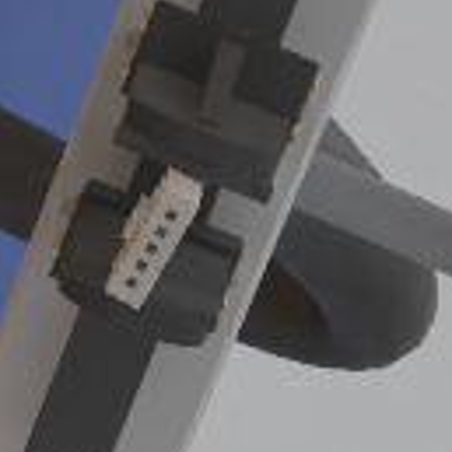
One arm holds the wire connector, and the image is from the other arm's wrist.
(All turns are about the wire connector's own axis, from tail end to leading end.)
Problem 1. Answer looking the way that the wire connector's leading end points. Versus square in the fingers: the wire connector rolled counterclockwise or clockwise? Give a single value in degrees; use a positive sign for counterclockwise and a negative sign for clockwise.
+9
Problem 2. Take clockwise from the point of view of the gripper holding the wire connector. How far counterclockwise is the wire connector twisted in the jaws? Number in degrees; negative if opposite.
+9
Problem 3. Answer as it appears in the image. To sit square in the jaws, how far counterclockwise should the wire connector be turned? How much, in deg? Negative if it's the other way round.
+9
